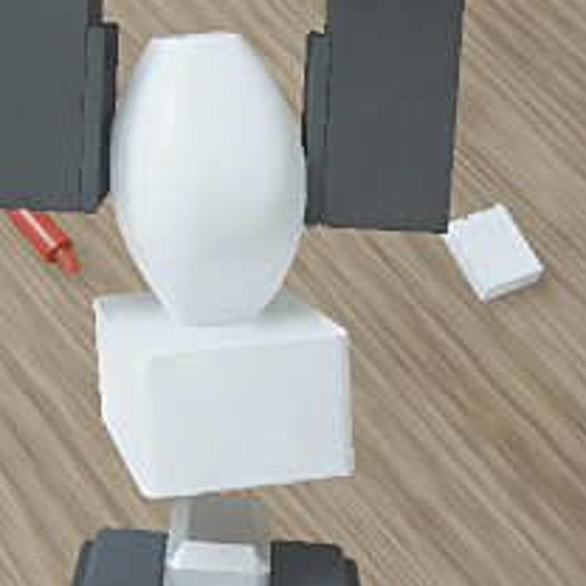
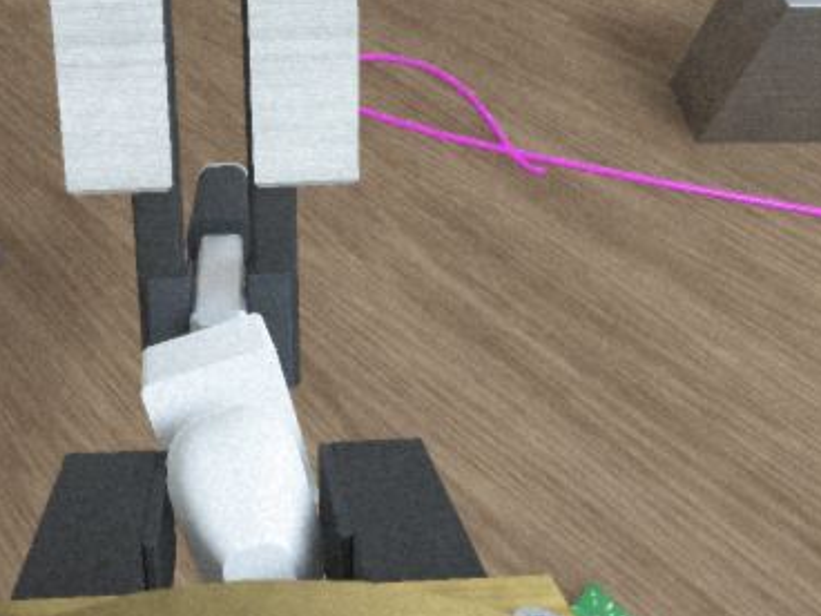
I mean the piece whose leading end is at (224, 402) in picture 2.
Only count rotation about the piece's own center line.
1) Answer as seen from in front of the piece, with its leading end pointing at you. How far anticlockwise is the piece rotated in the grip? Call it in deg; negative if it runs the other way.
-14
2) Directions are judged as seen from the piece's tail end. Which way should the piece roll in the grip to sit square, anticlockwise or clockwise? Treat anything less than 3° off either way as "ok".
Clockwise
